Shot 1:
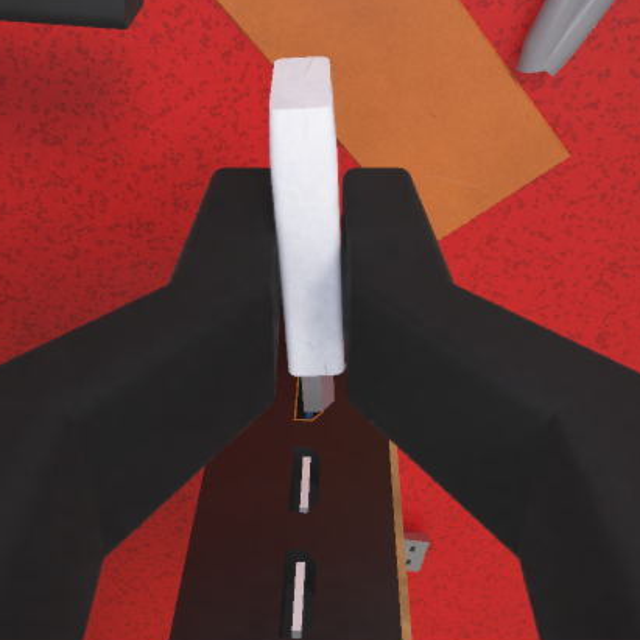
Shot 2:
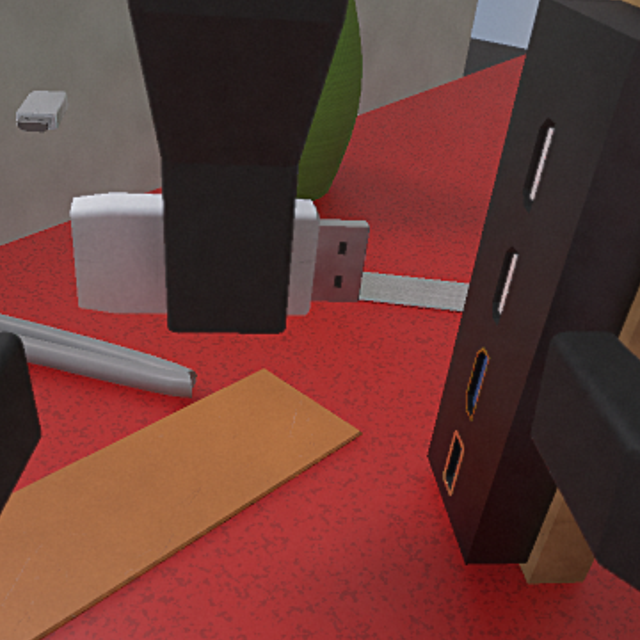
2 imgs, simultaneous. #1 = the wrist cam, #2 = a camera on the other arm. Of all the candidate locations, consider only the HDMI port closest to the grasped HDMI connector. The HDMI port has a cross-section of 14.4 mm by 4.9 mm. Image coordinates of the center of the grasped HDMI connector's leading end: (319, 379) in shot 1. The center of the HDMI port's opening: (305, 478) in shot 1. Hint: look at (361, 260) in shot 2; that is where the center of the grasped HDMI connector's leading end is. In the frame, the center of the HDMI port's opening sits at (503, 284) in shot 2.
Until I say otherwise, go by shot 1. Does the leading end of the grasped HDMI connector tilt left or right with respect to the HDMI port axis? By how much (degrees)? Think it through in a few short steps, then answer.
Leading end at (319, 379)
30 mm back along its center line: (309, 211)
If it were straight, that would be at (320, 209)
The difference has a component of 11.3 px left
At about 7.52 px/mm, that's 11.3 / 7.52 = 1.5 mm
Its rear end leans asin(1.5 / 30) = 3° that way, so its leading end points right
So: right, 3 degrees

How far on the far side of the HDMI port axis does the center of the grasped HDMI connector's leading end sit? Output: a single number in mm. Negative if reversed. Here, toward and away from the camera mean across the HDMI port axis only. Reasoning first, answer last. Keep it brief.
Shot 1: leading end at (319, 379), HDMI port at (305, 478)
Shot 2: leading end at (361, 260), HDMI port at (503, 284)
Let g be the gap along the axis, d the offset away from shot 1's camera, and s the offset to the right in shot 1
s ≈ 2.2 mm
In shot 1 it looks 14.5 mm out along the axis: 0.66 g + 0.75 d - 0.01 s = 14.5
In shot 2 it looks -3.7 mm across the axis (down is positive): 0.9 d - 0.44 s = -3.7
Solving: g = 25.5 mm, d = -3.0 mm
So: -3.0

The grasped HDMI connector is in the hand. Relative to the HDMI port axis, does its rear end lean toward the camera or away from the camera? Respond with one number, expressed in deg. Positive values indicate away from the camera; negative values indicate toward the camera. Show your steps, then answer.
Leading end at (319, 379)
30 mm back along its center line: (309, 211)
If it were straight, that would be at (320, 209)
The difference has a component of 2.4 px toward the camera
At about 3.64 px/mm, that's 2.4 / 3.64 = 0.7 mm
Its rear end leans asin(0.7 / 30) = 1° that way, so its leading end points away from the camera
So: -1
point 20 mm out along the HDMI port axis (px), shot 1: (304, 393)
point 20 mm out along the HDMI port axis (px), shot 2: (393, 282)
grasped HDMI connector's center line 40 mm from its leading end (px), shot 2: (127, 255)
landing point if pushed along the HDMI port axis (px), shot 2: (502, 263)
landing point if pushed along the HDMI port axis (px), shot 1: (318, 492)
